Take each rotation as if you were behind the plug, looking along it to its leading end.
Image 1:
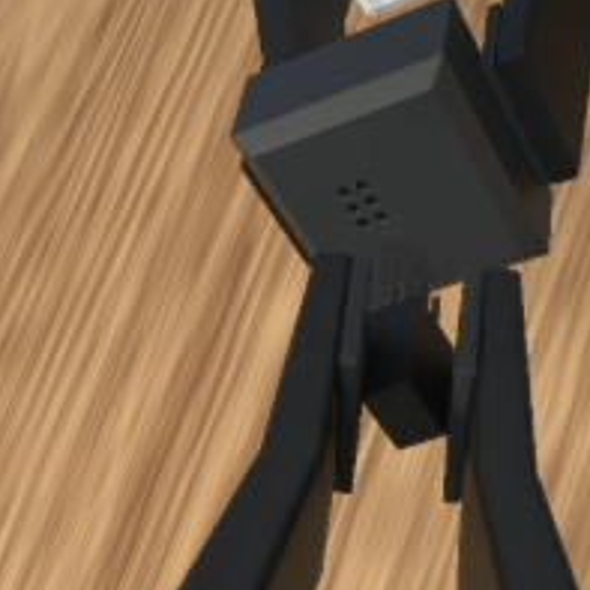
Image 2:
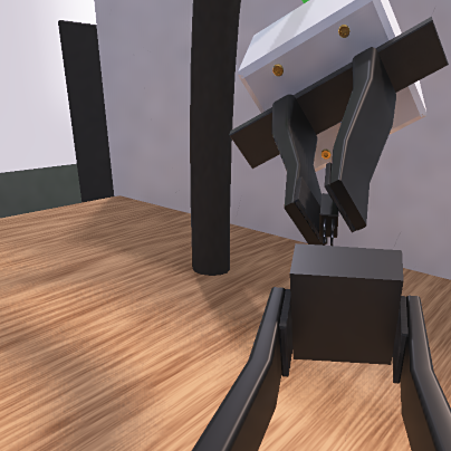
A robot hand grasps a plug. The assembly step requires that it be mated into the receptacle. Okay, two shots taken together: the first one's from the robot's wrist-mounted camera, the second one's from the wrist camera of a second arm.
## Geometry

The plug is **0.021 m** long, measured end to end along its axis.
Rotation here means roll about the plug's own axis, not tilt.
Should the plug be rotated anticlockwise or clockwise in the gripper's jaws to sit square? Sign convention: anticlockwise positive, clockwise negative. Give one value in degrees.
-32

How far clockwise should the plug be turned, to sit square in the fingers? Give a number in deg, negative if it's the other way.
32
